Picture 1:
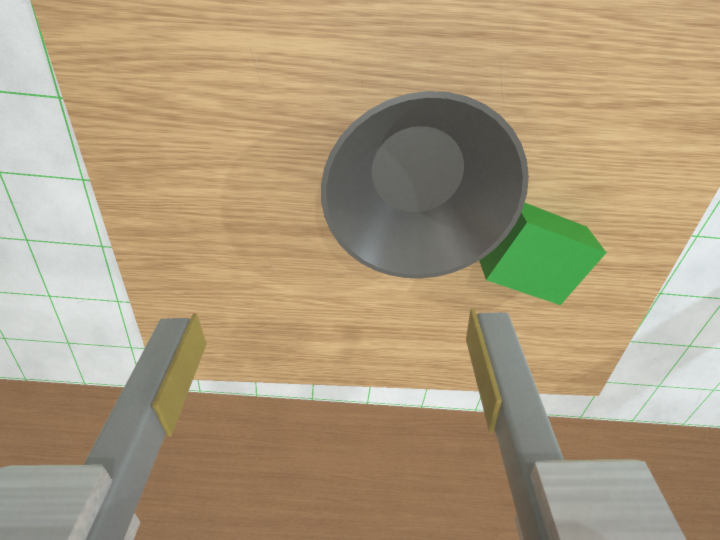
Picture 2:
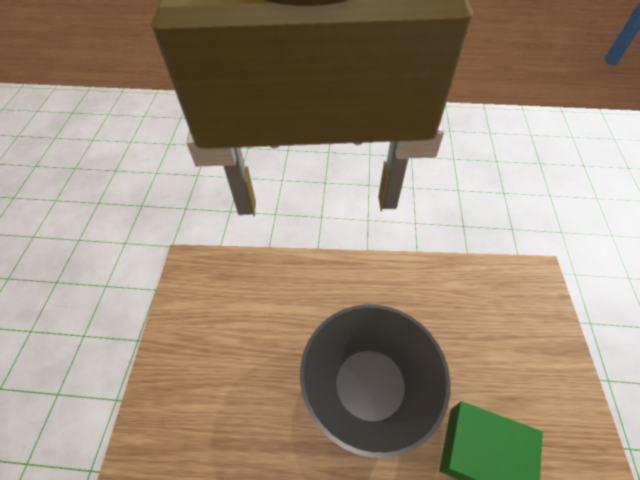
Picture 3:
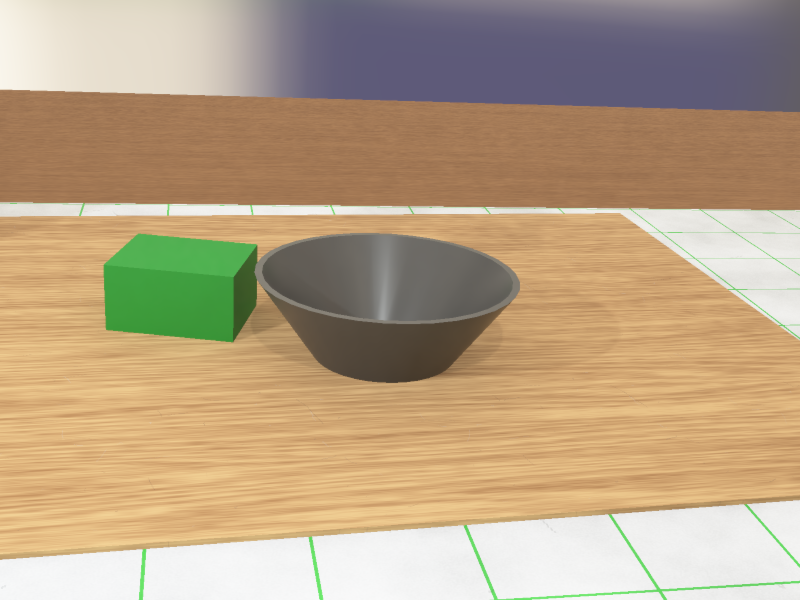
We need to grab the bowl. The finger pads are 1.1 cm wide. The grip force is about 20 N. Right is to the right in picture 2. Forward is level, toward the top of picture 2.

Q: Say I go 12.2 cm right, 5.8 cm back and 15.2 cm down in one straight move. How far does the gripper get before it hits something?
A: All the way
